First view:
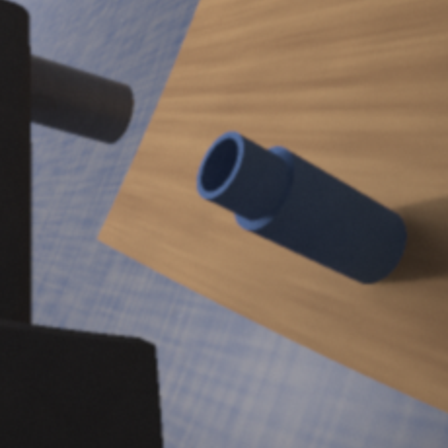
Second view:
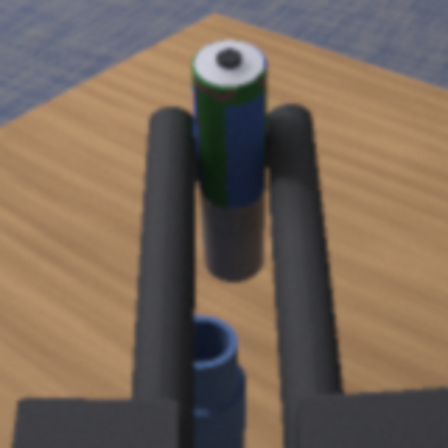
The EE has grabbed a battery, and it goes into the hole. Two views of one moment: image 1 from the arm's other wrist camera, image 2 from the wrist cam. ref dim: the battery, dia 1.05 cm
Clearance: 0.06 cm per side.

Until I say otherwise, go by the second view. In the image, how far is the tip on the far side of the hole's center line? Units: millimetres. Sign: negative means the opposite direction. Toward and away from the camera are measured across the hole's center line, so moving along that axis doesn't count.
-7

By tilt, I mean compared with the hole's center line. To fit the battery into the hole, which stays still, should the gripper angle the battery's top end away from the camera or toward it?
Angle the top end 12 degrees away from the camera.

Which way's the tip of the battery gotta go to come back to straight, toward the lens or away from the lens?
Toward

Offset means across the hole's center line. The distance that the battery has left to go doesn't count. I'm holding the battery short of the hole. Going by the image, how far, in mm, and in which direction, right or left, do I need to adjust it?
6 mm, left

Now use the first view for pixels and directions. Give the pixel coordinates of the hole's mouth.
(219, 164)

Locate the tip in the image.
(118, 114)

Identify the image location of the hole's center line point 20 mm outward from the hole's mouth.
(137, 122)

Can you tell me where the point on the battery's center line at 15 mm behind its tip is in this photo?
(38, 90)

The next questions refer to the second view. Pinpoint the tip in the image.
(234, 259)

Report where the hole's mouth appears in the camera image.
(200, 340)

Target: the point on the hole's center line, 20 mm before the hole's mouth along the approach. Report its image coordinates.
(198, 264)

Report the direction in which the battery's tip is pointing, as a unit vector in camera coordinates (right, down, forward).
[0.00, 0.77, 0.64]

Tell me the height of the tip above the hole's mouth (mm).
27 mm

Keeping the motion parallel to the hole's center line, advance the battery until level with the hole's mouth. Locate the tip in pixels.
(232, 368)

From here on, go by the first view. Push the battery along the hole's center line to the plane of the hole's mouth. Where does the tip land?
(241, 178)
